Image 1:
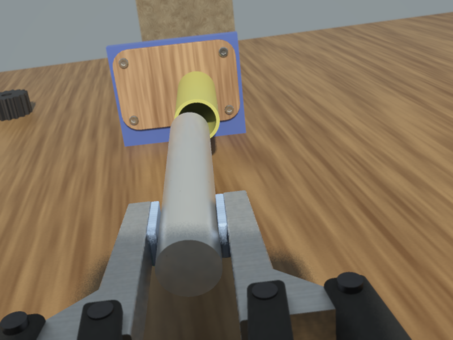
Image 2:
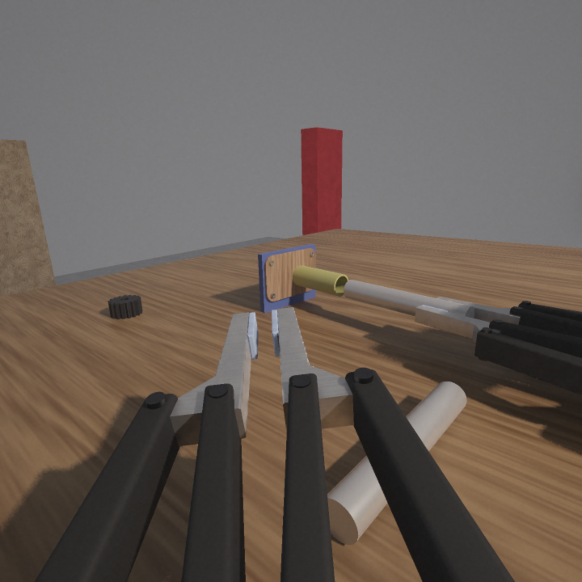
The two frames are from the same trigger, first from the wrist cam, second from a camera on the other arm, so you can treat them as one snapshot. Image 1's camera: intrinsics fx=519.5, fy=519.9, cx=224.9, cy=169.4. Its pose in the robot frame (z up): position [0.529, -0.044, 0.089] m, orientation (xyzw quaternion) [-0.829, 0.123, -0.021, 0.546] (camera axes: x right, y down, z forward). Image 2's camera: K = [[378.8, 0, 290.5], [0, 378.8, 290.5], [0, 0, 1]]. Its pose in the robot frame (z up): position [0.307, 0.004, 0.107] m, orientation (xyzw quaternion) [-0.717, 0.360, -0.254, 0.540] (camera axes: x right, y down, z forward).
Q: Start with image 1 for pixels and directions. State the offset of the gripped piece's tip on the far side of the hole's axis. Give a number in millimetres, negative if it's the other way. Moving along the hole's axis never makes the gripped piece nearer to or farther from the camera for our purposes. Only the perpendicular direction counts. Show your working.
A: Image 1: tip at (189, 131), hole at (196, 121)
Image 2: tip at (349, 289), hole at (341, 285)
Let g be the gap along the axis, d the offset away from image 1's camera, and s the offset to the right in image 1
s ≈ -2.7 mm
In image 1 it looks 3.7 mm out along the axis: 0.31 g + 0.95 d + 0.02 s = 3.7
In image 2 it looks 6.6 mm out along the axis: 0.78 g + 0.14 d + 0.6 s = 6.6
Solving: g = 10.4 mm, d = 0.5 mm
So: +0.5
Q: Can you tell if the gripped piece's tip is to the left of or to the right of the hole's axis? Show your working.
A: Tip at (189, 131), hole at (196, 121)
Gap along the axis ≈ 10.5 mm
Pushed straight in, it lands at (189, 122)
Its miss has a component of 7.0 px left
Scale that way ≈ 2.56 px/mm
Offset = 7.0 / 2.56 = 2.7 mm
So: left
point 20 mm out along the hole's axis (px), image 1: (197, 138)
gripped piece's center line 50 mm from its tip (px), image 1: (189, 189)
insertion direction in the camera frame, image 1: [-0.05, -0.40, 0.91]
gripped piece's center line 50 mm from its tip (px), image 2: (409, 303)
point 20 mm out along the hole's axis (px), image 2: (362, 290)
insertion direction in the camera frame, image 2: [-0.67, -0.20, 0.71]
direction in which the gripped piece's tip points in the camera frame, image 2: [-0.68, -0.20, 0.71]
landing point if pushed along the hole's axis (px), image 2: (339, 286)
